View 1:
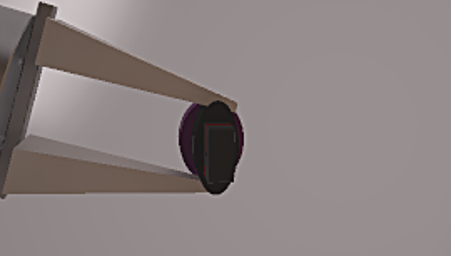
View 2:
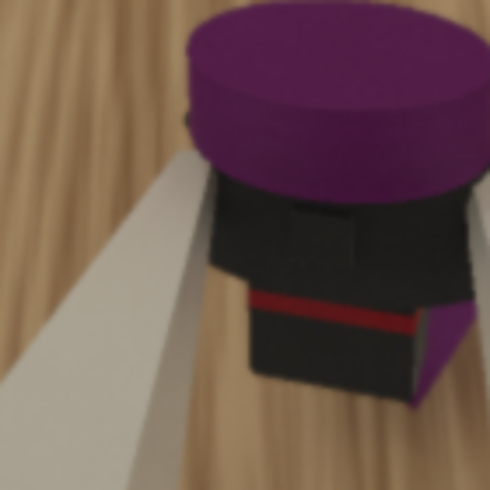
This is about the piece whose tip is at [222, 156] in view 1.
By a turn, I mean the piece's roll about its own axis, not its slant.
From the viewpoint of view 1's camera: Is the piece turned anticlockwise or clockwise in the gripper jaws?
anticlockwise
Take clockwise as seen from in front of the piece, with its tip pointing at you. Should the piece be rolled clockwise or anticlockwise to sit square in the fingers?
clockwise
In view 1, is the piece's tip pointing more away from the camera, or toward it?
toward
